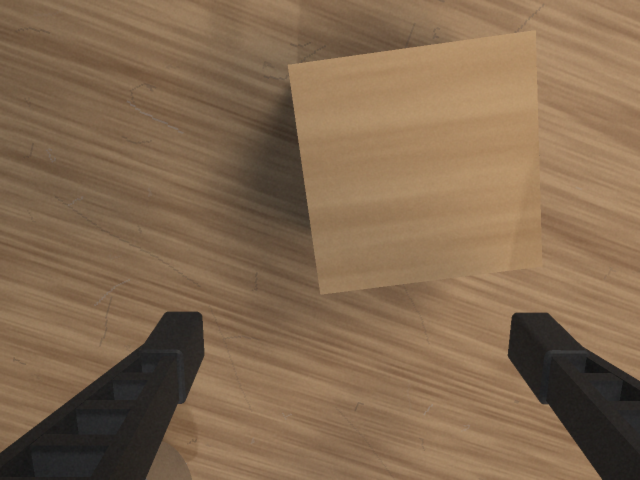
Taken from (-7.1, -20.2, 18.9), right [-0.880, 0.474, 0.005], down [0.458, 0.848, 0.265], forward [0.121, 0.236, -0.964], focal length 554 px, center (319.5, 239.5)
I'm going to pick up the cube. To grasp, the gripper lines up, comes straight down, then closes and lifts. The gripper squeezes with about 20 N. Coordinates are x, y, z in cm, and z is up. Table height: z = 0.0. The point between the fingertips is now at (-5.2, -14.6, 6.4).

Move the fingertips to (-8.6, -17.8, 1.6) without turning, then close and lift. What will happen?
It's held firmly, and lifts cleanly.

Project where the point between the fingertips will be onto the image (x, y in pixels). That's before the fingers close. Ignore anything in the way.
(398, 136)

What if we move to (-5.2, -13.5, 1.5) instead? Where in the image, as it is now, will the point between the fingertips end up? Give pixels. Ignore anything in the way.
(361, 298)

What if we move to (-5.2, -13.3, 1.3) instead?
(366, 302)
